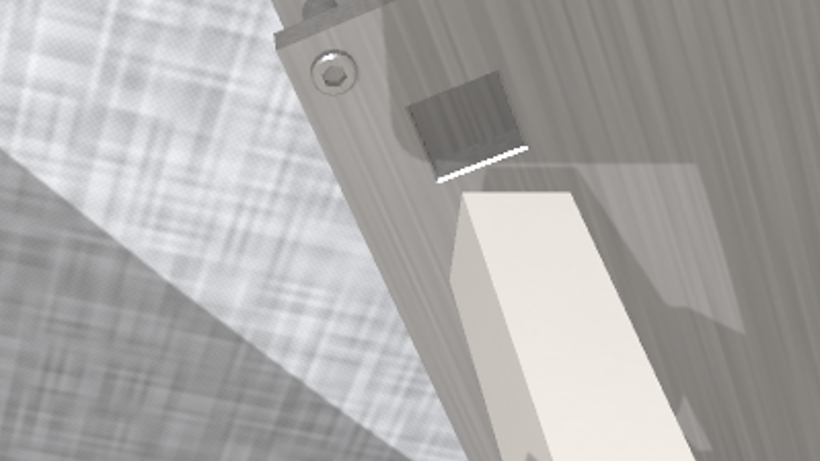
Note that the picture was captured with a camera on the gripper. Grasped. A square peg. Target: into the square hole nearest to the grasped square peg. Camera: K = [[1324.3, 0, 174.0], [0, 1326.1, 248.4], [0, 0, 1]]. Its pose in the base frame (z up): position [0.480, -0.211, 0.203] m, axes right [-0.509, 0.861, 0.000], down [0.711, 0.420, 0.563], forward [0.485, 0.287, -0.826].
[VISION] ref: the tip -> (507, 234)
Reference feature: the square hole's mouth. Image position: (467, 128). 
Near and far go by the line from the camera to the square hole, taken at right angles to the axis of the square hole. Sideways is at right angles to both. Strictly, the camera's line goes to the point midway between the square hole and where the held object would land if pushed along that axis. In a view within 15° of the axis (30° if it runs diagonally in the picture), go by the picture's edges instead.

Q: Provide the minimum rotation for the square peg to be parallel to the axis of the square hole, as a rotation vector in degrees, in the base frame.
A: [0, 0, 0]

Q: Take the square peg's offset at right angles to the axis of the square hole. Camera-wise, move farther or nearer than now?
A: Farther

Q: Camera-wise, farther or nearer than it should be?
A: Nearer

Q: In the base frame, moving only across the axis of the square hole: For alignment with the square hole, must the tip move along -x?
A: no
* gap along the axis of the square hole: 28.7 mm
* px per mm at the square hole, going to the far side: 6.6

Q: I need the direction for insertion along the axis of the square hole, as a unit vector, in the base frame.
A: [0.00, 0.00, -1.00]

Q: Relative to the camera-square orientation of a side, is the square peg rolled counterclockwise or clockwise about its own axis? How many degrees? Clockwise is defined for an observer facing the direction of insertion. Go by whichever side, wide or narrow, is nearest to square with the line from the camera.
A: 24 degrees clockwise

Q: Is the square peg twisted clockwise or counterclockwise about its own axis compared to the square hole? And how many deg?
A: 25 degrees clockwise
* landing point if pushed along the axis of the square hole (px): (460, 109)

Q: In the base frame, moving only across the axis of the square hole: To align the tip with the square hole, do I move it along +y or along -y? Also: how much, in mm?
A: 2.4 mm +y
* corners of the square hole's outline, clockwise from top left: (408, 108), (497, 72), (525, 147), (438, 180)
